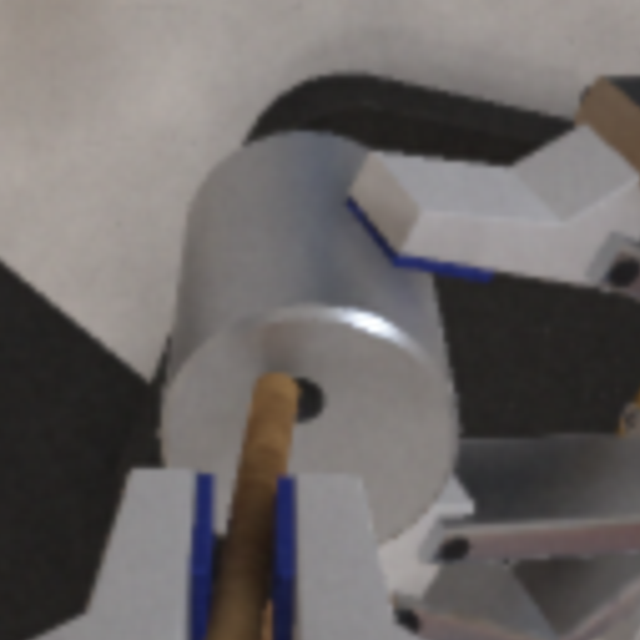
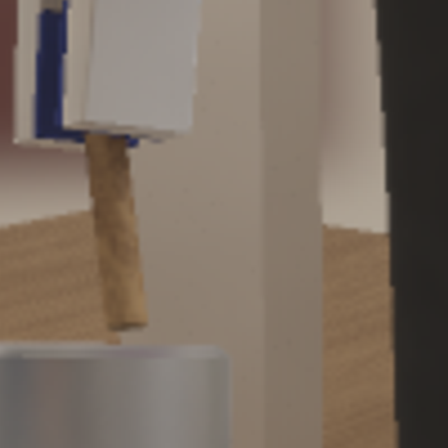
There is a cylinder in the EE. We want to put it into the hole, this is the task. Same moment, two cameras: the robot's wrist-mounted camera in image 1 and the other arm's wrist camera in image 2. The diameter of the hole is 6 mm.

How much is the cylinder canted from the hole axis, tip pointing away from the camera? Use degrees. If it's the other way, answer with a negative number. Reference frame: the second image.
-3.3
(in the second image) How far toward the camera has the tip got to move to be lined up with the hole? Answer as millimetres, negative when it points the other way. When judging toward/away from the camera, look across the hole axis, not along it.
3.5
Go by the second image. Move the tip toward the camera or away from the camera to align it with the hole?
Toward
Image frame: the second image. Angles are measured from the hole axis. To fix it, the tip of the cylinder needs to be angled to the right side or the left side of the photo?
It needs to be angled to the left side.
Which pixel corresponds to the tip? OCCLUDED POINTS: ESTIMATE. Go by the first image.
(276, 387)
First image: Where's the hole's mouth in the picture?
(299, 400)
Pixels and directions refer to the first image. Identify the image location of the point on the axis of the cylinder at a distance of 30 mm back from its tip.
(243, 576)
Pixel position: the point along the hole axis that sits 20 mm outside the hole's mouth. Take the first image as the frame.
(301, 507)
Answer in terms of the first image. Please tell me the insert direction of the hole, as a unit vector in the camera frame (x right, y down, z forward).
[0.01, -0.37, 0.93]
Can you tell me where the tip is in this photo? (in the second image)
(127, 329)
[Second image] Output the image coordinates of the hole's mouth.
(115, 345)
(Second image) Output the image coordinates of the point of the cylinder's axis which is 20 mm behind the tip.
(108, 164)
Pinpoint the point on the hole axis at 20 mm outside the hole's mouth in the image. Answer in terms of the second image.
(116, 173)
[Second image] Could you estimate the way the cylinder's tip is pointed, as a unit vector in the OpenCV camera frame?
[0.11, 0.98, -0.19]
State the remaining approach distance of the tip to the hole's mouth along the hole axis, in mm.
1.8 mm
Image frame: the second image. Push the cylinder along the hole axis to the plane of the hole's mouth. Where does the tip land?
(127, 344)
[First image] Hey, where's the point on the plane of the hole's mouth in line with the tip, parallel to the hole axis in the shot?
(276, 378)
